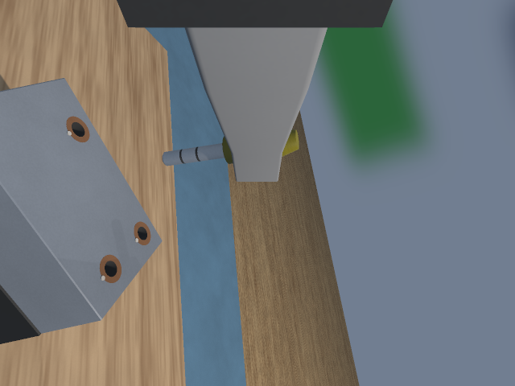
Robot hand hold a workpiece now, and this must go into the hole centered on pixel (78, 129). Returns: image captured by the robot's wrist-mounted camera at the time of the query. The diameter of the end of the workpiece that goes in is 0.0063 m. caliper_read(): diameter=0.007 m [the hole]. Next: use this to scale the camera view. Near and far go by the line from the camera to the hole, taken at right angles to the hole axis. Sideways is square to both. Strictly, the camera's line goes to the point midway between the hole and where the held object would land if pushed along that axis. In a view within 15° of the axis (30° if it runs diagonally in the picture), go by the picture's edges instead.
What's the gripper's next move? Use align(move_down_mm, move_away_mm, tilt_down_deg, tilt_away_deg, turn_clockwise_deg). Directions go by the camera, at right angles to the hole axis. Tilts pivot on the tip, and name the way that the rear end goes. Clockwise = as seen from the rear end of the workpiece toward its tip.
align(-26.5, -2.3, -12, -1, 0)
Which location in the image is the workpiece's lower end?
(164, 159)
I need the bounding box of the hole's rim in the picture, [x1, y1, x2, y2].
[71, 122, 84, 136]
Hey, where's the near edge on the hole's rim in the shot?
(72, 131)
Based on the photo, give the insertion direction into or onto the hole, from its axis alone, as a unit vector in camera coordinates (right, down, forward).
[-0.90, 0.29, 0.33]
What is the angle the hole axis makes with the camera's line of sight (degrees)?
50°
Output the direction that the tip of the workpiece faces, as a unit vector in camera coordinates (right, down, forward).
[-0.96, 0.11, 0.26]
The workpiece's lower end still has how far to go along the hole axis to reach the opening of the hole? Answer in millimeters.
31.8 mm
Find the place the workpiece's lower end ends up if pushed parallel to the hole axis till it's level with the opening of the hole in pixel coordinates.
(110, 180)
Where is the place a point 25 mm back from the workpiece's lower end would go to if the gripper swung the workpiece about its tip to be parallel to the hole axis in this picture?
(212, 140)
